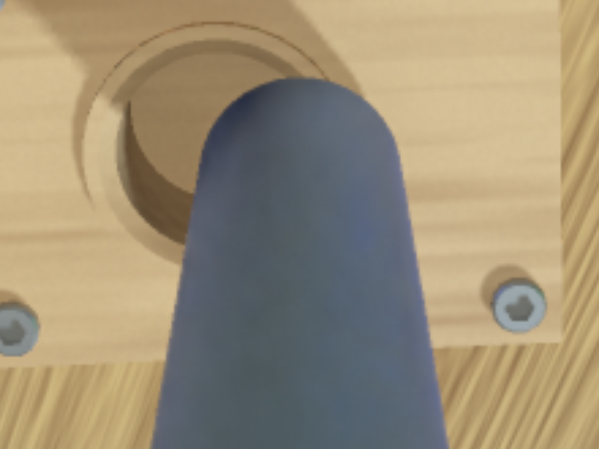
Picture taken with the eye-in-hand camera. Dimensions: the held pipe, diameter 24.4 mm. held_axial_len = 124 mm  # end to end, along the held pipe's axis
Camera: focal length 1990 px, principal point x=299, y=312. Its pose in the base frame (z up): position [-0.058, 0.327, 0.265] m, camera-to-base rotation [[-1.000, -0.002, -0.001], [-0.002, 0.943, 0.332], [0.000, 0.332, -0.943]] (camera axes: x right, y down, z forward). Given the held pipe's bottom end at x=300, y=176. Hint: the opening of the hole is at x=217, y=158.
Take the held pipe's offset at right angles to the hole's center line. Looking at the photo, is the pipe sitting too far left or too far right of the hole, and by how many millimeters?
Too far right, 10.1 mm
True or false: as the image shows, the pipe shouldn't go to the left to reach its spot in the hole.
False
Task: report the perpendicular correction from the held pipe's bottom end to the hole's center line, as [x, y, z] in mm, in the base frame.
[10.0, -1.5, 0.0]
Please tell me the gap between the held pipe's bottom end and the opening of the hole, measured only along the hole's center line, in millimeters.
2.8
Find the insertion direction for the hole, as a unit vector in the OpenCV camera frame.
[0.00, -0.33, 0.94]
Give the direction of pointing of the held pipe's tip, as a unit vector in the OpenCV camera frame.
[0.00, -0.35, 0.94]
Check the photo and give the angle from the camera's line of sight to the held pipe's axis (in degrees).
16
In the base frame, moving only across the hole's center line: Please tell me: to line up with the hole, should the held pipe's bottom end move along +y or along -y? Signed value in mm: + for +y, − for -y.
-1.5
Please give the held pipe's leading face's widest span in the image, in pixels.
202
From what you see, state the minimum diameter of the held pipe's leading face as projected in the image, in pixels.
193
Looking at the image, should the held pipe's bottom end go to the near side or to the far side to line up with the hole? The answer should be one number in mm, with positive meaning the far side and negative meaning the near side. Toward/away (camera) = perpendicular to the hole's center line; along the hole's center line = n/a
-0.7
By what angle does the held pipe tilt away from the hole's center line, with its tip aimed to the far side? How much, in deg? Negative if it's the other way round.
-1
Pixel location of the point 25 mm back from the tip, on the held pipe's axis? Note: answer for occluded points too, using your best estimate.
x=300, y=241
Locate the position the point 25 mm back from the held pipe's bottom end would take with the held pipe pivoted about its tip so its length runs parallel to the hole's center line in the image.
x=300, y=237
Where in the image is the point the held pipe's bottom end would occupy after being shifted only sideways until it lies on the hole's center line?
x=216, y=164
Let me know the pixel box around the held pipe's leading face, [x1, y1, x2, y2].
[199, 77, 400, 271]
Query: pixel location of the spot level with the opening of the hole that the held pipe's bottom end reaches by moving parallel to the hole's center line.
x=300, y=169
